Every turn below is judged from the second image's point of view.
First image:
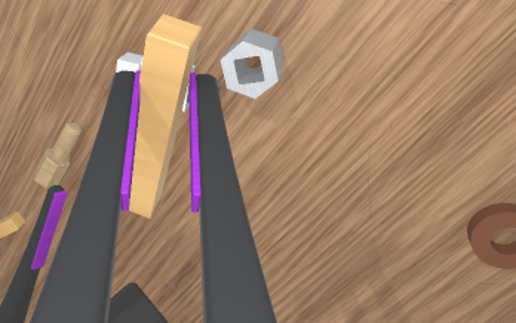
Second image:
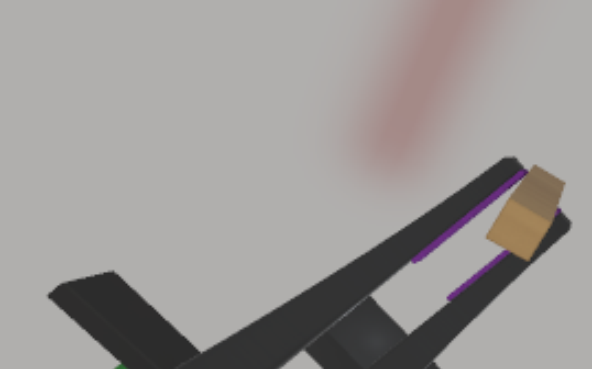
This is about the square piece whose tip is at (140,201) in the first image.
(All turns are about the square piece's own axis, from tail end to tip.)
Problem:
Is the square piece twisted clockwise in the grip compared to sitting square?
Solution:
No

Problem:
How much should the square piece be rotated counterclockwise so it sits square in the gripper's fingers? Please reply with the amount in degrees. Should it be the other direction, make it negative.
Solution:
-19
